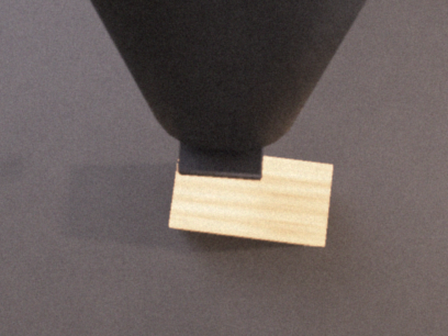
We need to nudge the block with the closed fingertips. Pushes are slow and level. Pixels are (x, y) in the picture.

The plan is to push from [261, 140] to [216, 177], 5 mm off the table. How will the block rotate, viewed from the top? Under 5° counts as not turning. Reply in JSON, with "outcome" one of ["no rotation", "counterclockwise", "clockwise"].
{"outcome": "counterclockwise"}
